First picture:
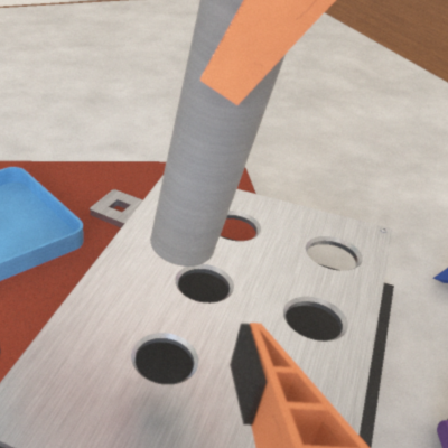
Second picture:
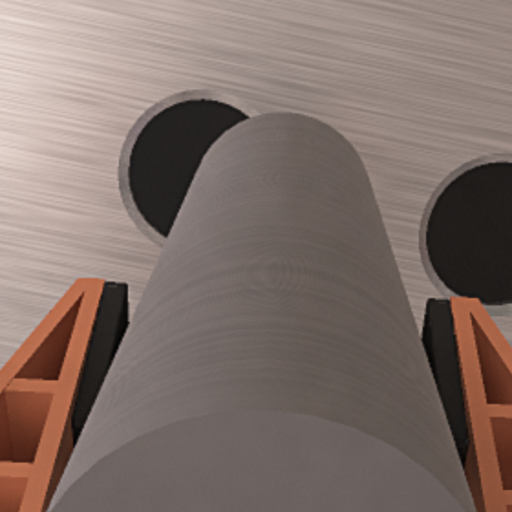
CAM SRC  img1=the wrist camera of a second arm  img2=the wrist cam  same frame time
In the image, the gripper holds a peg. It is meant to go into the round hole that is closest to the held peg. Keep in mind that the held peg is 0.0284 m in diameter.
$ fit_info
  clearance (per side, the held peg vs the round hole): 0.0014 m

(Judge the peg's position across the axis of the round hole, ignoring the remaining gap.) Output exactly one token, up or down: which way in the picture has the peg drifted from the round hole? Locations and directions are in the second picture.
up
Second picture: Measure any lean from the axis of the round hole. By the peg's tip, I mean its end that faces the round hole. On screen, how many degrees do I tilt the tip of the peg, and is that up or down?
5°, down
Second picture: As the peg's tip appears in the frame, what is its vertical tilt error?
Tip tilted up
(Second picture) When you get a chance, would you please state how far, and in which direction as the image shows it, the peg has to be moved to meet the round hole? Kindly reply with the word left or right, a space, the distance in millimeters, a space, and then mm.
left 12.5 mm
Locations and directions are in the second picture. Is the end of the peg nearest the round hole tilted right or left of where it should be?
right
